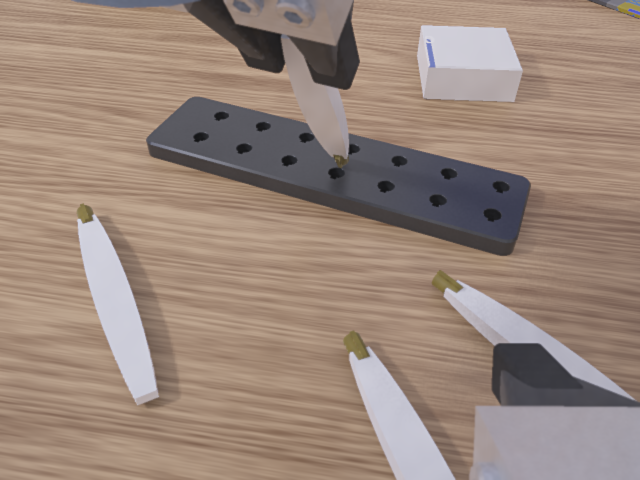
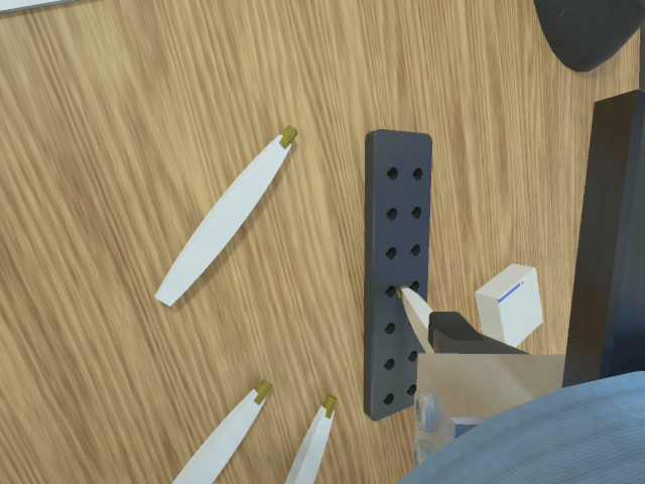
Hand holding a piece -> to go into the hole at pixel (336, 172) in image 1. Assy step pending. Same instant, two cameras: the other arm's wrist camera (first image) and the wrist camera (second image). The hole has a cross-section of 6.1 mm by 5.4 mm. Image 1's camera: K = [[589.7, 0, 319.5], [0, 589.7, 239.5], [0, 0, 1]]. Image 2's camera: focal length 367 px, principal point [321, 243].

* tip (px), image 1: [342, 159]
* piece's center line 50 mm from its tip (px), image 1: [313, 85]
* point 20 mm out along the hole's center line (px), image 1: [338, 120]
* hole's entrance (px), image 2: [391, 291]
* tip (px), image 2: [403, 290]
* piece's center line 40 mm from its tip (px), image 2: [425, 325]
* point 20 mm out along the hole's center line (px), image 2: [425, 303]
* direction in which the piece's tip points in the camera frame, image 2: [0.03, -0.17, 0.99]
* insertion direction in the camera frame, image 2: [-0.52, -0.12, 0.85]
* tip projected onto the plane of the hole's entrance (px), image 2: [400, 289]
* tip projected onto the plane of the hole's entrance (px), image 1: [342, 163]

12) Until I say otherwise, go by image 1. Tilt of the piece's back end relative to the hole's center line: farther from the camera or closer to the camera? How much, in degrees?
closer, 31.7 degrees

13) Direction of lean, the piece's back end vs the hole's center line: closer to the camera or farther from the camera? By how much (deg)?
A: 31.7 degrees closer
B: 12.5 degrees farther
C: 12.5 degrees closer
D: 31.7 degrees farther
A

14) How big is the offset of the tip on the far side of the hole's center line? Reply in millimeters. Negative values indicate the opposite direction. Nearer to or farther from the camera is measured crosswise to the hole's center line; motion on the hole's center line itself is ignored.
+5.0

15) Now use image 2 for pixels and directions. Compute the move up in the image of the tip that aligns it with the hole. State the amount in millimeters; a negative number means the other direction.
-2.1

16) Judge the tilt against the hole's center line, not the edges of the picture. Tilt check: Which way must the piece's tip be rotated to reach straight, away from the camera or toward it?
The tip must be rotated 30.6° toward the camera.
